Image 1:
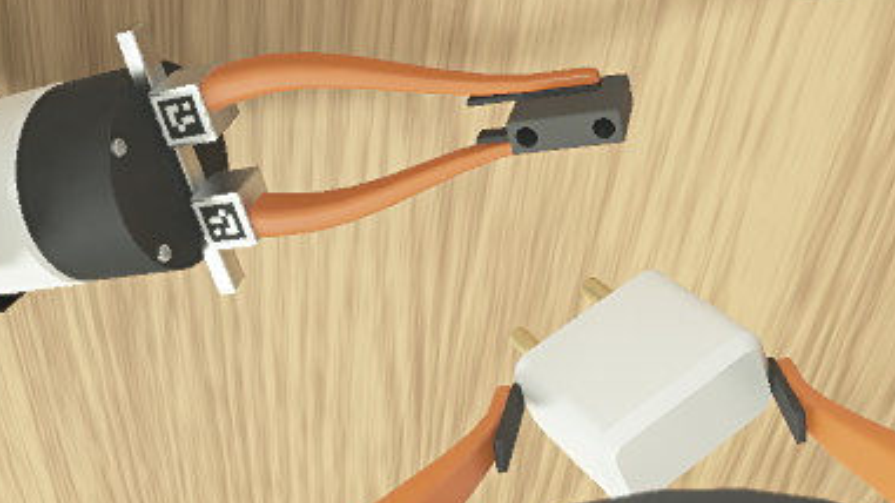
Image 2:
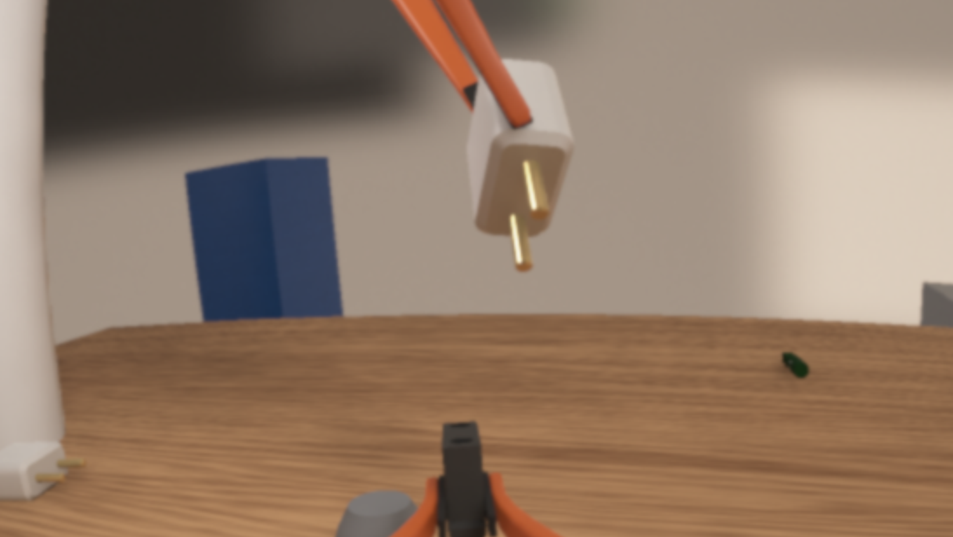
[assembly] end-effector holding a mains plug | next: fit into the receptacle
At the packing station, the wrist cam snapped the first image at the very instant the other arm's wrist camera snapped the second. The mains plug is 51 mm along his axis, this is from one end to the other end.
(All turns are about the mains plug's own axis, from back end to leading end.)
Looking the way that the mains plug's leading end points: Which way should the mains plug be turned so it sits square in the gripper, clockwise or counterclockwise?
clockwise

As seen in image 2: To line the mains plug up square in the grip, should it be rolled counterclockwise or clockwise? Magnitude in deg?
counterclockwise, 14°

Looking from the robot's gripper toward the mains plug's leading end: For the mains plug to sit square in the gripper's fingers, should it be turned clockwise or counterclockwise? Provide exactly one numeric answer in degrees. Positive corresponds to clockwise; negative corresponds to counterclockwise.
+14

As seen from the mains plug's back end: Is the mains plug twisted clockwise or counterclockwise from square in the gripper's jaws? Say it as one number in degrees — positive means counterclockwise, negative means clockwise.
+14
